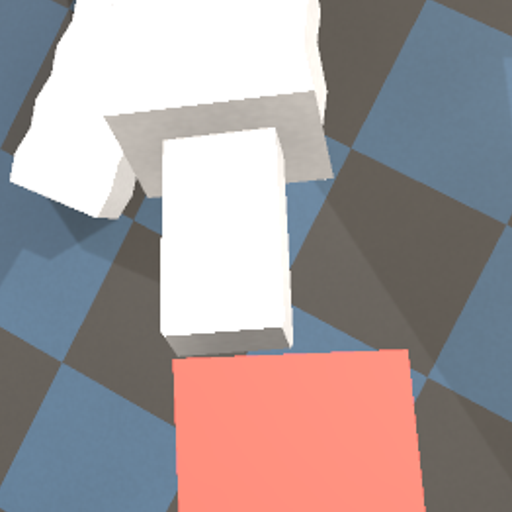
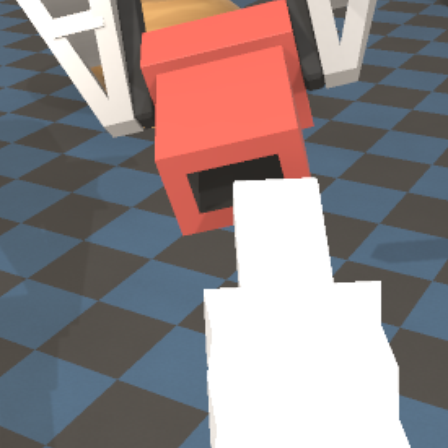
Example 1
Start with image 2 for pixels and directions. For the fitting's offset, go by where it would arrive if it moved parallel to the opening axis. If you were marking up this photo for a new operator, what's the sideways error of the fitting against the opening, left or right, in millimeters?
Right, 4 mm

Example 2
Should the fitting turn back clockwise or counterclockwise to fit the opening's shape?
counterclockwise

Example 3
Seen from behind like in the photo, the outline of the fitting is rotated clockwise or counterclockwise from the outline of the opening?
clockwise

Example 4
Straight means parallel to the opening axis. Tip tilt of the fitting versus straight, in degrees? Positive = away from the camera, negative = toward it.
-11.8°

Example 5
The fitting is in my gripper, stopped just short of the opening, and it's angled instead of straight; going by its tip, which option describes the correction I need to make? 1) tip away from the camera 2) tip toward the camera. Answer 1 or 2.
1

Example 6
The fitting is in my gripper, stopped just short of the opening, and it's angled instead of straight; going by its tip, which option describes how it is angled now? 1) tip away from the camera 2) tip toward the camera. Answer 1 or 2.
2
